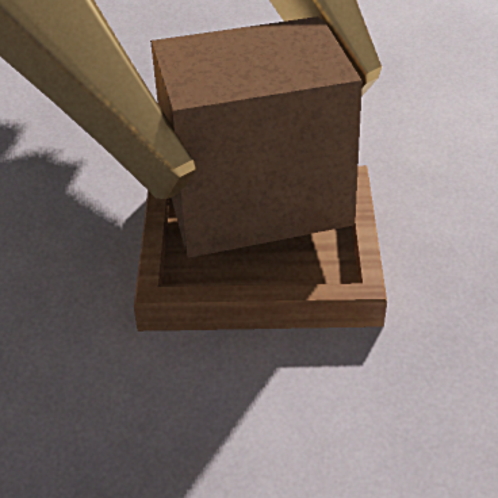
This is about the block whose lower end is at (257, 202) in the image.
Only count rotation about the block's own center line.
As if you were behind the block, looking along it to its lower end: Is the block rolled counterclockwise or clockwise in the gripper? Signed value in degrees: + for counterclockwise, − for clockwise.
-23

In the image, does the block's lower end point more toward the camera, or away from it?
Away

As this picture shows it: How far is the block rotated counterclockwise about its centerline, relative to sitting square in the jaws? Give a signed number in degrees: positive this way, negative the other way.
-23
